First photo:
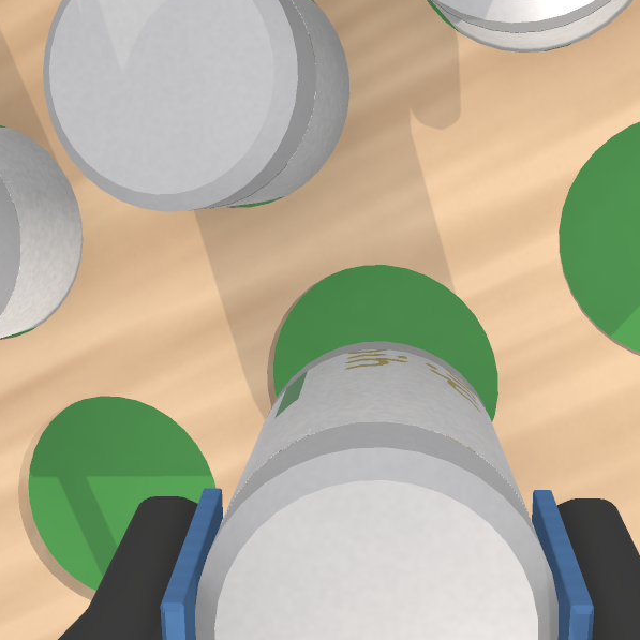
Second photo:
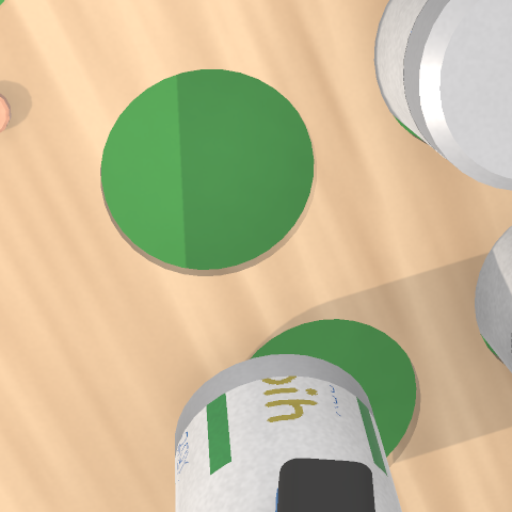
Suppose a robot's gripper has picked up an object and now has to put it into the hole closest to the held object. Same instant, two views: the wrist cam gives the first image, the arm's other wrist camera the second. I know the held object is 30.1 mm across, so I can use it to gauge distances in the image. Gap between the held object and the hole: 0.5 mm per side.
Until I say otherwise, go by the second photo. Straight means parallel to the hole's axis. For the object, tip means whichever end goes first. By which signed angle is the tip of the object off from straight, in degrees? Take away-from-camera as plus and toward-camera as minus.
-10.8°
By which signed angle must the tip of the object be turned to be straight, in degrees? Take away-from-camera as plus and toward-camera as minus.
+10.8°
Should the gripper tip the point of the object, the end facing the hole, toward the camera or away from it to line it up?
Away from it
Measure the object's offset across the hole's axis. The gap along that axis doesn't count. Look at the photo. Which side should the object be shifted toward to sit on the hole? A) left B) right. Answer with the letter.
B
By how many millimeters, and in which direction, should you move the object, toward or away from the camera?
2 mm away from the camera
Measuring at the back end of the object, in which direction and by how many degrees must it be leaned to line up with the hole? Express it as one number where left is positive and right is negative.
-4.5°
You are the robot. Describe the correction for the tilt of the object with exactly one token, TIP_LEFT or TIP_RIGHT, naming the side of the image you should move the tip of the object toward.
TIP_LEFT
